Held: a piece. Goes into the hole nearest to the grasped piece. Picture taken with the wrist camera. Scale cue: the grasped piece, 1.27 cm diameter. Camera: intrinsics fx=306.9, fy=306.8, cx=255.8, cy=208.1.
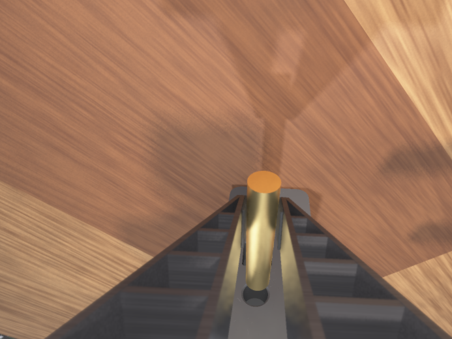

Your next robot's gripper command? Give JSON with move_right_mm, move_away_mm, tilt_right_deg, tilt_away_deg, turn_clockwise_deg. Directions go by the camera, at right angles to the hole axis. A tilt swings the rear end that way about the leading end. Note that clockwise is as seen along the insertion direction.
{"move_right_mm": -0.7, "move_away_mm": -0.4, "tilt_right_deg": 0, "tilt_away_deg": 0, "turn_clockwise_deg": 0}

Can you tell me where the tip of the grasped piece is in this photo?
[257, 280]

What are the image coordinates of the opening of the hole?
[255, 293]

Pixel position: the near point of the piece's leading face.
[256, 290]

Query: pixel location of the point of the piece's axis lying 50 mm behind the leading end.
[261, 216]

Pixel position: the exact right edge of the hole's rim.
[268, 294]

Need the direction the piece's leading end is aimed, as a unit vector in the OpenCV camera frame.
[-0.03, 0.70, 0.72]

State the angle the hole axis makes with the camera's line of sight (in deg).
29 degrees

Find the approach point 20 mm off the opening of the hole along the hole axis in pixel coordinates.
[256, 274]

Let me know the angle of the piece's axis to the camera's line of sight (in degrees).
31 degrees

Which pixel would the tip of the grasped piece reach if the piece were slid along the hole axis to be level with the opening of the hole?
[256, 292]

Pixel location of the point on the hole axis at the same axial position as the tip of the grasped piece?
[256, 280]

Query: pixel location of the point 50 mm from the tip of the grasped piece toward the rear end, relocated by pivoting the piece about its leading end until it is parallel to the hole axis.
[261, 217]
